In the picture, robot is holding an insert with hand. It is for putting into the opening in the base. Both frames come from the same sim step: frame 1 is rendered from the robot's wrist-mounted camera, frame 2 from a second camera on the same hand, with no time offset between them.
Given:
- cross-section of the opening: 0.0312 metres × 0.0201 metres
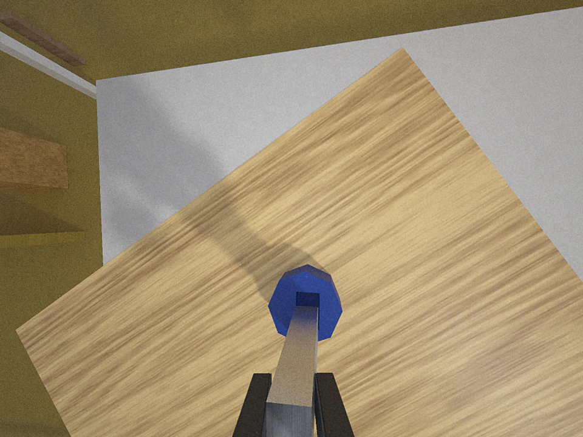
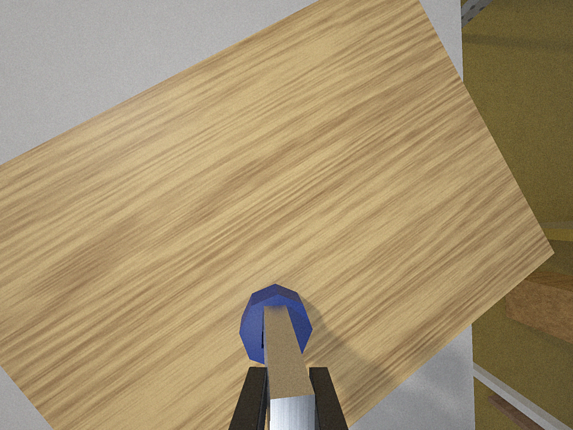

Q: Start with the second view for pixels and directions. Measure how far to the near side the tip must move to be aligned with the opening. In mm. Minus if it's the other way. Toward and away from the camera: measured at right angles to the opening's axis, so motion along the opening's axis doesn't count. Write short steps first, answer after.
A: The second view: tip at (274, 323), opening at (273, 329)
The first view: tip at (306, 324), opening at (307, 310)
Let g be the gap along the axis, d the offset away from the second view's camera, and s the offset to the right in the second view
s ≈ 1.6 mm
In the second view it looks -4.3 mm out along the axis: 0.48 g + 0.88 d - 0.01 s = -4.3
In the first view it looks 10.0 mm out along the axis: 0.4 g - 0.87 d + 0.3 s = 10.0
Solving: g = 6.0 mm, d = -8.2 mm
So: -8.2
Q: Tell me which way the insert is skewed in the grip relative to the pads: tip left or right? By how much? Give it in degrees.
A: left, 8°
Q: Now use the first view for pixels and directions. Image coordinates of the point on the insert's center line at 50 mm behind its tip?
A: (300, 366)
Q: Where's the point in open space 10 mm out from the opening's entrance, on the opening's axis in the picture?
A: (306, 316)
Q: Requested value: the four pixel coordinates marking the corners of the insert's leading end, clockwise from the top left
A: (295, 305), (317, 306), (317, 342), (295, 341)
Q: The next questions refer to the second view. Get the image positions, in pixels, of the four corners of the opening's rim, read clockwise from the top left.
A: (262, 311), (285, 310), (284, 347), (261, 348)
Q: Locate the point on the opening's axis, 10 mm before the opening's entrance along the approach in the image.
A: (274, 336)
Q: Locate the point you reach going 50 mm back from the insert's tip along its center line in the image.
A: (281, 363)
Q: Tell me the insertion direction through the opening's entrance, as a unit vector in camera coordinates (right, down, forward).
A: [-0.15, 0.00, 0.99]
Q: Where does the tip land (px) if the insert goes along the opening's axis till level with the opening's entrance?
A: (274, 319)
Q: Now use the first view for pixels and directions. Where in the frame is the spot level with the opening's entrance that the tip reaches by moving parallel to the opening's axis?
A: (307, 320)
